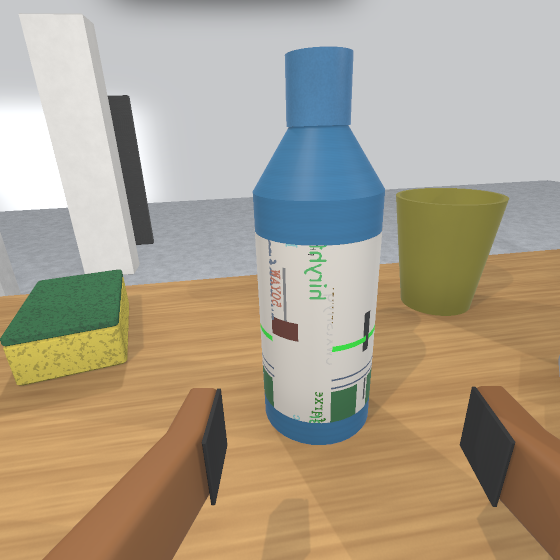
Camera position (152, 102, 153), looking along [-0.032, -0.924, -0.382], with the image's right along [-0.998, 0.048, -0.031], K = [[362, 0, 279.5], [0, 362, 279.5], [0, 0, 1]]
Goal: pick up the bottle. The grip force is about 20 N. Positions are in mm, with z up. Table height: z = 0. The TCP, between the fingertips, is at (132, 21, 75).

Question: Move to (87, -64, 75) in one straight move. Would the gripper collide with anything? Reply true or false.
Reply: true
